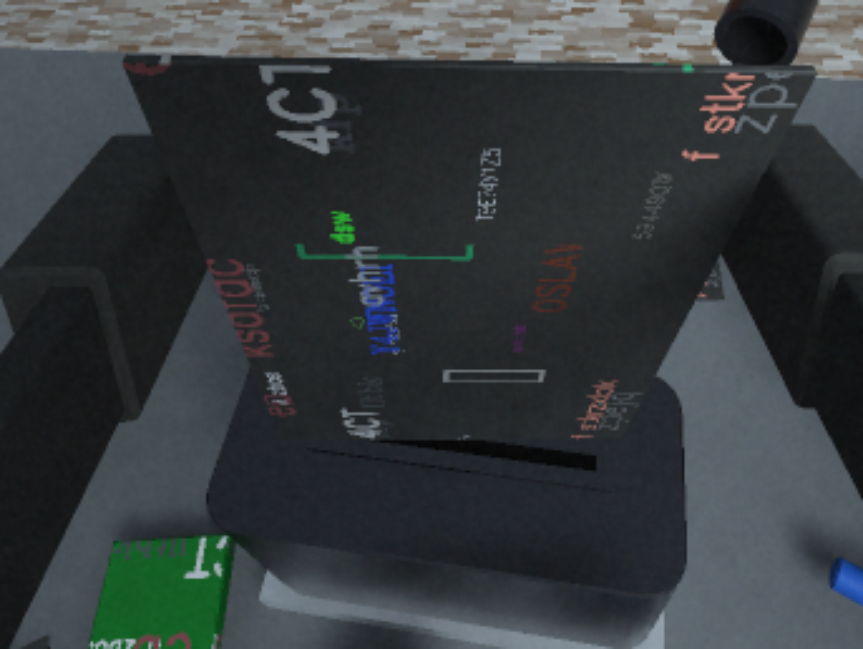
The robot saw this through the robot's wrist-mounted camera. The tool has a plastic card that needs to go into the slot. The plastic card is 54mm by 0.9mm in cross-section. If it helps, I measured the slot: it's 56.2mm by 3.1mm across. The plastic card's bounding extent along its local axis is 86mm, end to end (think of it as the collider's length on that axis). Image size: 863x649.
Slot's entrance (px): (458, 444)
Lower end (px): (453, 437)
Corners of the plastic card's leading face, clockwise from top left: (292, 434), (611, 433), (612, 439), (291, 440)
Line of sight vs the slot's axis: 19°
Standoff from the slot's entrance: 38.0 mm
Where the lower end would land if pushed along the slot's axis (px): (469, 506)
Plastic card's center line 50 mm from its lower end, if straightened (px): (415, 280)

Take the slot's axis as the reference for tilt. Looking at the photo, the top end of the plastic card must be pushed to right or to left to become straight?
left

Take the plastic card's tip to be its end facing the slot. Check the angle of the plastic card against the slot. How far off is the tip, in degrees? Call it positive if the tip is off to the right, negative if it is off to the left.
-6°

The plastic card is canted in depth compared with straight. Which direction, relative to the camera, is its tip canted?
Away from the camera

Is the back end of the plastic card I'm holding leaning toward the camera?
Yes.

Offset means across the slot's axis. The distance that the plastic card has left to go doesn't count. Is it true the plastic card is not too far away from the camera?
Yes

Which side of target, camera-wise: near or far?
Near.

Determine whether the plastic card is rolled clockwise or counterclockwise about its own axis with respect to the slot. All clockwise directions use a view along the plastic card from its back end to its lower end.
Counterclockwise

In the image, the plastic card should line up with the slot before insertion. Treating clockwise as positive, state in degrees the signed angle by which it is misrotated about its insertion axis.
-9°
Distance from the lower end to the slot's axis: 11.8 mm
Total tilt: 6°
